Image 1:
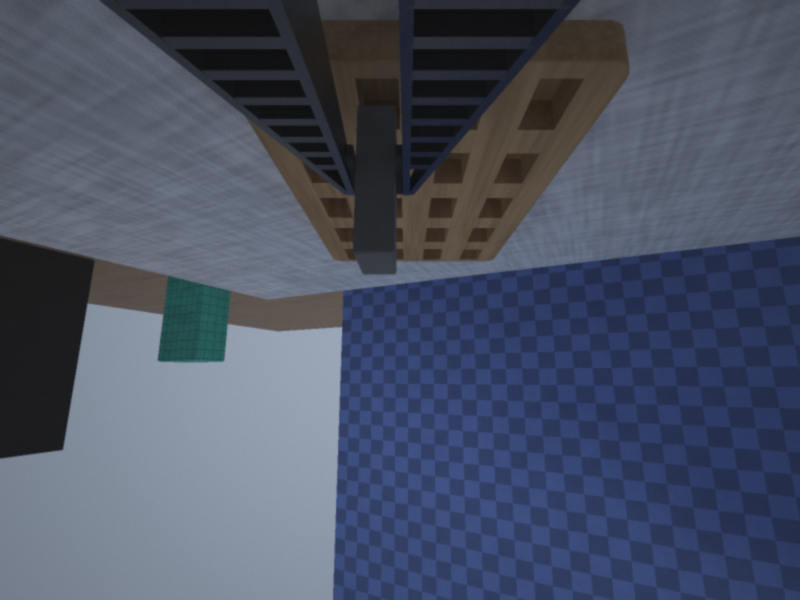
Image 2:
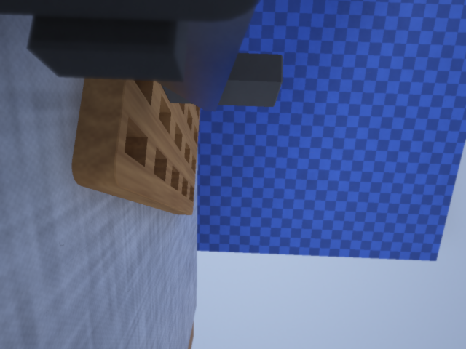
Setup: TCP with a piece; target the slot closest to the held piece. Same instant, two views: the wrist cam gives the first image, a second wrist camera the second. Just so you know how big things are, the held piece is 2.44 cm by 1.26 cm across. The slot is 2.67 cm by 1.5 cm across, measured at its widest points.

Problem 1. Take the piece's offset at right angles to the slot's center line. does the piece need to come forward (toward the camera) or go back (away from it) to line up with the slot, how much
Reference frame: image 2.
back, 1 mm
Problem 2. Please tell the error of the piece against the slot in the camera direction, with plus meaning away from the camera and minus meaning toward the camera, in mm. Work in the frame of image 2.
-1 mm
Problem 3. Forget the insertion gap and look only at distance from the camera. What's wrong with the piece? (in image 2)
Too close to the camera.
